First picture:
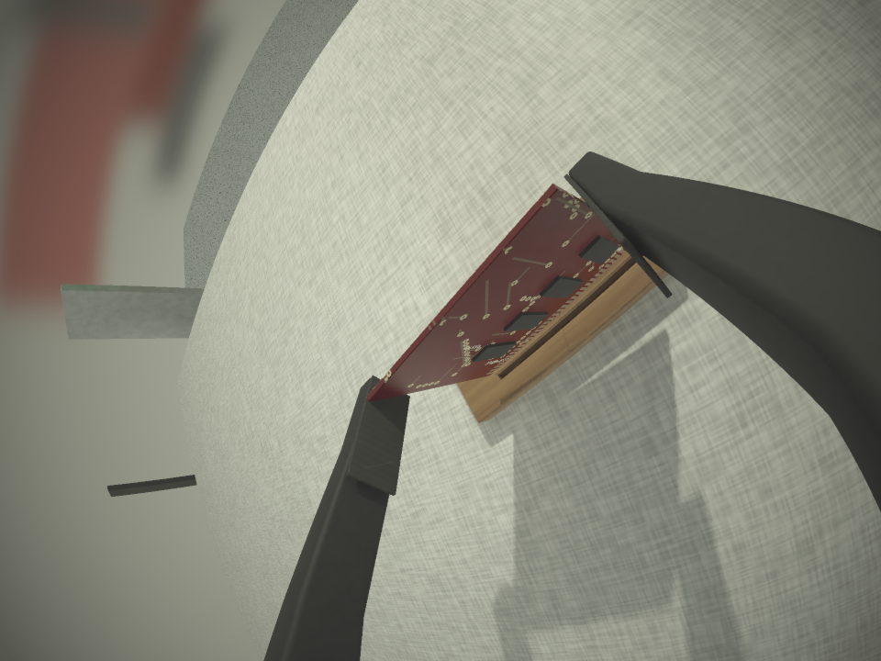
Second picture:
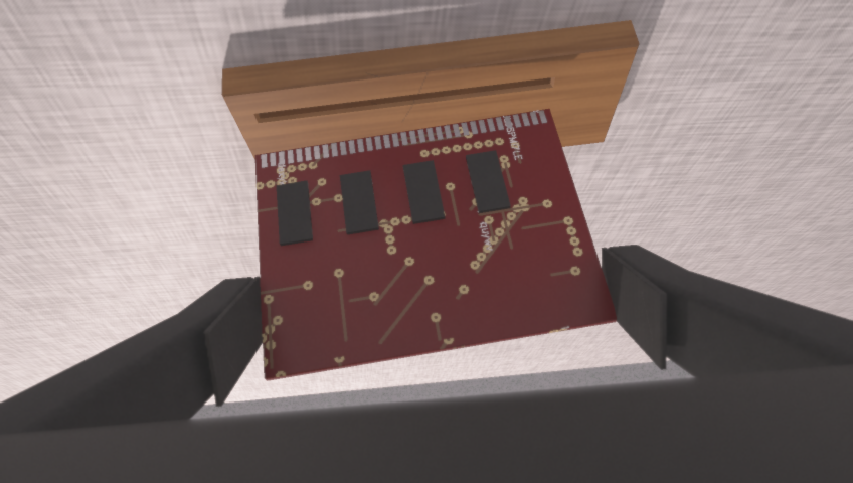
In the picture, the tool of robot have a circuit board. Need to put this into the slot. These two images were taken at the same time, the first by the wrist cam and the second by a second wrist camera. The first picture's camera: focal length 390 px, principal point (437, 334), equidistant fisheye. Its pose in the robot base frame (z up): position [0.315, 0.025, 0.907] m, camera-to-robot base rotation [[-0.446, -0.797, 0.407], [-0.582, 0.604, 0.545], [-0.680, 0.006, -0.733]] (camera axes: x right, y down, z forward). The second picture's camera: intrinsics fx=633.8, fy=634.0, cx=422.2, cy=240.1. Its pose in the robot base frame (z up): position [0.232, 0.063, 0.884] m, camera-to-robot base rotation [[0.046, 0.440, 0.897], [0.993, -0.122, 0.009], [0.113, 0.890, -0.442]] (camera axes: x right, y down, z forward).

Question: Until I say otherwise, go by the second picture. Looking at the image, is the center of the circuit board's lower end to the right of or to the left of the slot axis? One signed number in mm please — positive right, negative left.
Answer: -1.4
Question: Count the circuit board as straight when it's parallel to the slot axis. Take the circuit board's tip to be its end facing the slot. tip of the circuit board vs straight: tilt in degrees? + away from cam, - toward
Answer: +2°
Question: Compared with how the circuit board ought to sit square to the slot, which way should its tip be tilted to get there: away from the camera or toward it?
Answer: Toward it
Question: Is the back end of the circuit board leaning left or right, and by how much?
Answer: Right, 3°
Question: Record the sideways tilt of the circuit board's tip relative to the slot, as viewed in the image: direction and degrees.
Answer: Left, 3°
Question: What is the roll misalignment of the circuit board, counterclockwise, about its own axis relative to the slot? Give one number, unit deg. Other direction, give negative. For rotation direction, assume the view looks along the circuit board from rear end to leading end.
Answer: 0
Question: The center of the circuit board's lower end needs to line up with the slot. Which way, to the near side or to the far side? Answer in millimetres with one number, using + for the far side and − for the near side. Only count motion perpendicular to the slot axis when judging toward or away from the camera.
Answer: -1.4
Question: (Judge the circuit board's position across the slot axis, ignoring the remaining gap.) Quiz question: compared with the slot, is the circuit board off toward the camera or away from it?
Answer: Away from it
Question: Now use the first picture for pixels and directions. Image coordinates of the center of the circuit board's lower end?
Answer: (557, 312)
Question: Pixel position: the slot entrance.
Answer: (566, 319)
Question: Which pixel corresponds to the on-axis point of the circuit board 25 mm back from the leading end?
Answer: (513, 313)
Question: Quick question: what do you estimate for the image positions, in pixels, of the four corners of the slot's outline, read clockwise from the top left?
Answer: (498, 374), (640, 247), (645, 253), (501, 379)
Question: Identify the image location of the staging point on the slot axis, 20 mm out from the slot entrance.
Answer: (538, 317)
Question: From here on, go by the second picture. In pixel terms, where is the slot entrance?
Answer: (405, 100)
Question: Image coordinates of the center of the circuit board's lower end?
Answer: (403, 133)
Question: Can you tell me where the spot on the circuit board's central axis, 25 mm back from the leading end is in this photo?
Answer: (420, 226)
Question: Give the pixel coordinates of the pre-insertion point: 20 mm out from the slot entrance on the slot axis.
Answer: (414, 172)
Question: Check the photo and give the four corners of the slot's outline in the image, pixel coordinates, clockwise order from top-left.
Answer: (260, 114), (548, 79), (547, 86), (263, 120)
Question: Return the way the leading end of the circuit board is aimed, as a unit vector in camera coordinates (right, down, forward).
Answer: [-0.16, -0.87, 0.47]
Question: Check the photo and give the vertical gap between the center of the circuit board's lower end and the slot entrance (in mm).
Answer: 8.1
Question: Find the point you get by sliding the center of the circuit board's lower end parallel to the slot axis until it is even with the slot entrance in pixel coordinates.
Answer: (400, 104)
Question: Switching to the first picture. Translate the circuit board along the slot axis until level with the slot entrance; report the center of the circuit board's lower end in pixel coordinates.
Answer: (567, 313)
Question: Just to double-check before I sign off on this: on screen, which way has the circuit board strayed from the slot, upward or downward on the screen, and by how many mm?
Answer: Upward, 1.9 mm
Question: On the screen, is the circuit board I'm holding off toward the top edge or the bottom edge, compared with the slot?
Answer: top
